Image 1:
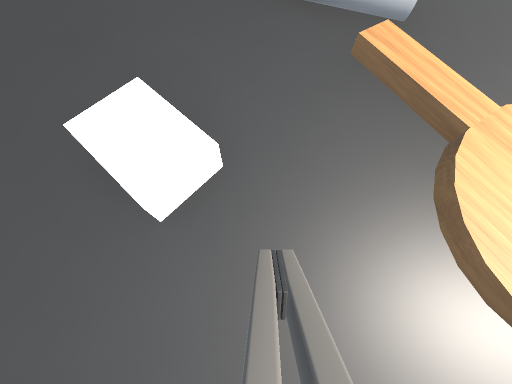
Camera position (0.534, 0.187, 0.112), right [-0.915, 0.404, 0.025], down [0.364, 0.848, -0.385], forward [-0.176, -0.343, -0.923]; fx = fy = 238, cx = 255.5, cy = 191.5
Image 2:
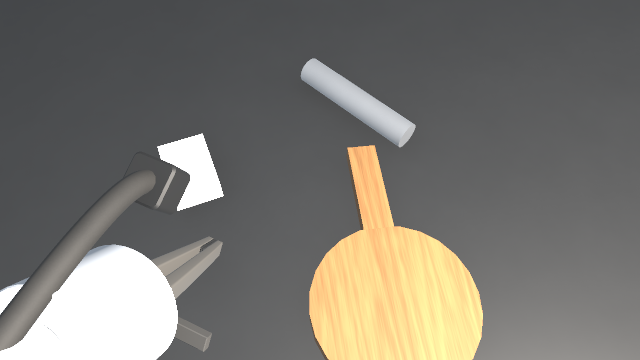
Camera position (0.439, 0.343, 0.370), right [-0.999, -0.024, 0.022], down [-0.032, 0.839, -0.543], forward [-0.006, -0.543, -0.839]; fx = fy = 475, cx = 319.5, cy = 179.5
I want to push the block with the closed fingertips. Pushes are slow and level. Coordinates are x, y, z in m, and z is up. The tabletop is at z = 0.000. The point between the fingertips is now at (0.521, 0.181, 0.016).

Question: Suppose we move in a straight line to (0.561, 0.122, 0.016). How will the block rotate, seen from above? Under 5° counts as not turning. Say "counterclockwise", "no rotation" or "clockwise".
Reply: clockwise

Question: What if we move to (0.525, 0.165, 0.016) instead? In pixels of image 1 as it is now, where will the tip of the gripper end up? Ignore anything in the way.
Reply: (249, 229)
